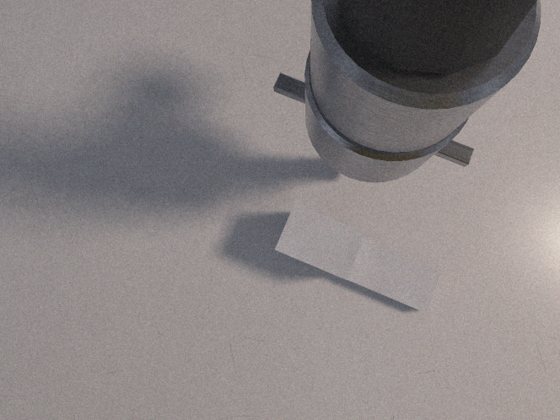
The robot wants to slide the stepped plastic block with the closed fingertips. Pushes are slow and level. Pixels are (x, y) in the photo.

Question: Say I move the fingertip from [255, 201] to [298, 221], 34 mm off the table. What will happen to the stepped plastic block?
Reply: It slides along with almost no turn.
